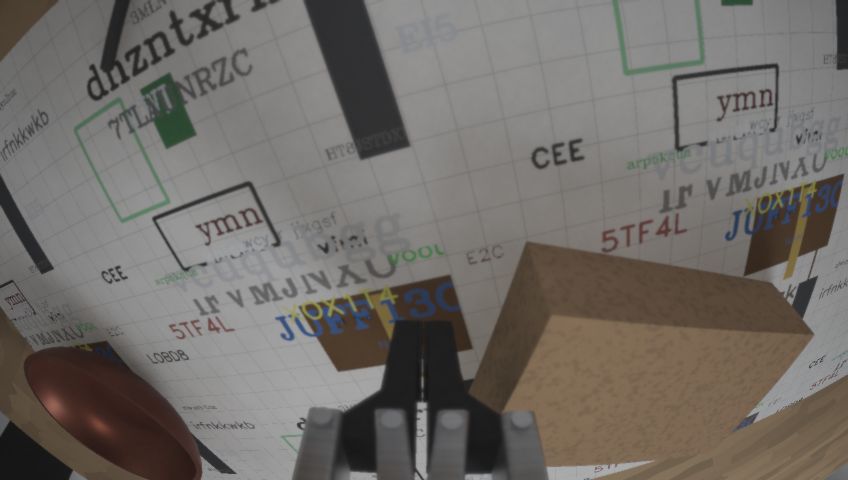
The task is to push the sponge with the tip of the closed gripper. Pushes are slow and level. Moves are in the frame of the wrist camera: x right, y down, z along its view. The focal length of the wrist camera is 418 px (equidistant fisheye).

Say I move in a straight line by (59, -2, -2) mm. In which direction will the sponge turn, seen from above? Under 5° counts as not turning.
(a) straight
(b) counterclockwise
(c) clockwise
c

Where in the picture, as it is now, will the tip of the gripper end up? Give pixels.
(617, 329)

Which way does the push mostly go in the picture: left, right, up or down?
right

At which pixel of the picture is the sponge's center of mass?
(645, 374)

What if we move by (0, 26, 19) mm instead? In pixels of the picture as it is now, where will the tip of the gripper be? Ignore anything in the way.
(423, 399)
